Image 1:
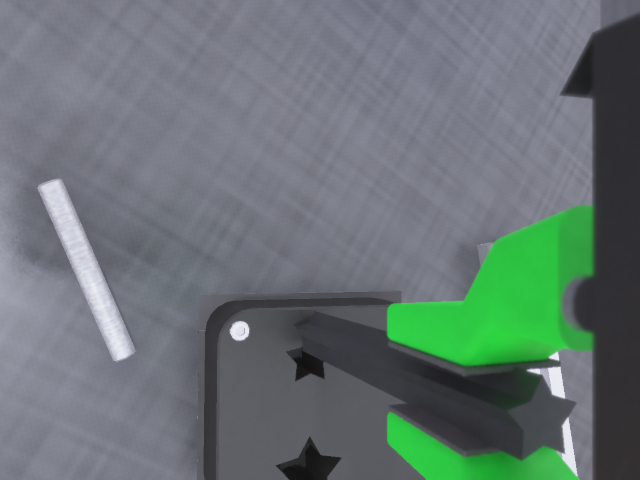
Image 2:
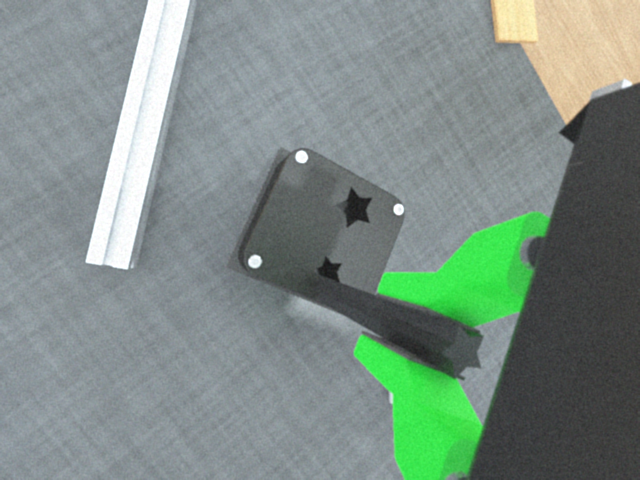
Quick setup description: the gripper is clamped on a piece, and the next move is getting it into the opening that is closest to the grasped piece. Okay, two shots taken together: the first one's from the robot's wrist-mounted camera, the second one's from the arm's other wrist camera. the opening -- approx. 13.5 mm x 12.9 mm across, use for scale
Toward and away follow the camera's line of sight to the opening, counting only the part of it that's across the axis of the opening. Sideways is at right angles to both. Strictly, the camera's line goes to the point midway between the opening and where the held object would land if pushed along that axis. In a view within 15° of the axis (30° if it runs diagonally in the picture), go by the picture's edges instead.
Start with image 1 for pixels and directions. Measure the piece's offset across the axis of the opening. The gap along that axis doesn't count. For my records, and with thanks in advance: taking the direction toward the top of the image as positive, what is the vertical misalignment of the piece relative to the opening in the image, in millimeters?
+7 mm

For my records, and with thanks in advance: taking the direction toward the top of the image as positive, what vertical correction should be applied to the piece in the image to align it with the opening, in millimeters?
-7 mm
